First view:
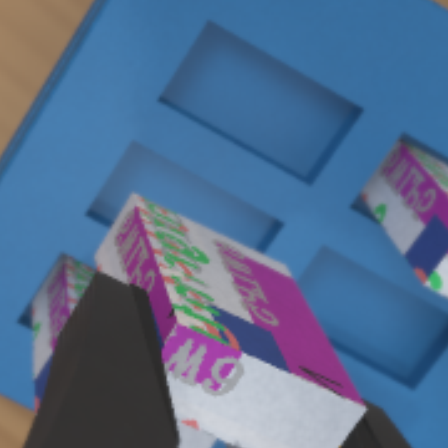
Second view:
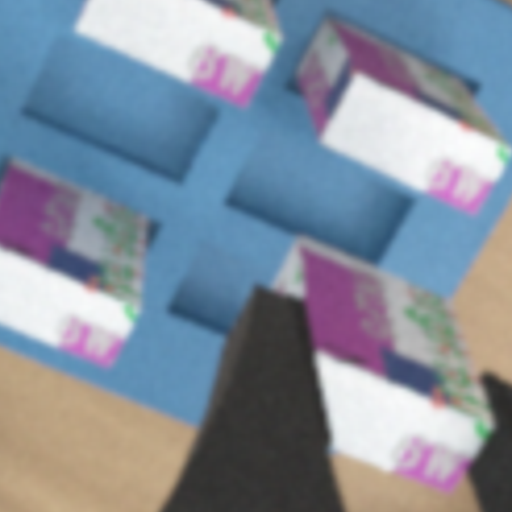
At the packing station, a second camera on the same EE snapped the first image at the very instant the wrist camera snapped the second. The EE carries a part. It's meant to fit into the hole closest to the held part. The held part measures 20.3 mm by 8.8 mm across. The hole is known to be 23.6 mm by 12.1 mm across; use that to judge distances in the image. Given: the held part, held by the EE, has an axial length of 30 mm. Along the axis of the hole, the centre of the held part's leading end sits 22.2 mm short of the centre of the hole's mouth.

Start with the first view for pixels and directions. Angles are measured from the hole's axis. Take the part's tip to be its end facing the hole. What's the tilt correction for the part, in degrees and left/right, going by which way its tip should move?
2° right
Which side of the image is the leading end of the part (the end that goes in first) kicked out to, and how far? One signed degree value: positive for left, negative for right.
2°
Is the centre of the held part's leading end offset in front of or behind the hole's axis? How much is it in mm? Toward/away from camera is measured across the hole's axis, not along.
4.6 mm in front
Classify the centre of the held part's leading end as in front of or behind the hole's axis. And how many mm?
4.6 mm in front
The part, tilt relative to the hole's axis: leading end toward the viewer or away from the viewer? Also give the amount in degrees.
3 degrees toward
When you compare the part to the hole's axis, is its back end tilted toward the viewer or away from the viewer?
Away
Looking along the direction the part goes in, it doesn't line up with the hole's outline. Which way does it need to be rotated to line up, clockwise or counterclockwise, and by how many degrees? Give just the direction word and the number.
clockwise 2
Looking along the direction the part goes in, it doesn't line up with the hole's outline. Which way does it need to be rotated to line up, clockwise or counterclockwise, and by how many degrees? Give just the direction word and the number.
clockwise 2
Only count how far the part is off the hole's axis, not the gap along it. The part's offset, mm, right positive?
-0.9 mm
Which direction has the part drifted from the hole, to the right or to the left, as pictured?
It has drifted to the left.
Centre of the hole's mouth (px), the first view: (184, 219)
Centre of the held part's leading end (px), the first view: (190, 260)
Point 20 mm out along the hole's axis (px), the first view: (206, 284)
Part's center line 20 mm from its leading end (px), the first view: (226, 349)
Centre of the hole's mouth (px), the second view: (320, 201)
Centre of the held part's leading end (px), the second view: (359, 298)
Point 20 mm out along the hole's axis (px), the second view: (337, 261)
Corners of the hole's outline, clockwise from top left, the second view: (262, 127), (417, 199), (374, 272), (222, 204)
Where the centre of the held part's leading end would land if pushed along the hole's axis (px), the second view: (338, 227)
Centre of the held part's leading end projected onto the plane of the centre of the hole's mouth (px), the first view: (168, 190)
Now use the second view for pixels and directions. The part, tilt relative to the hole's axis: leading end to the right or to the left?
Right
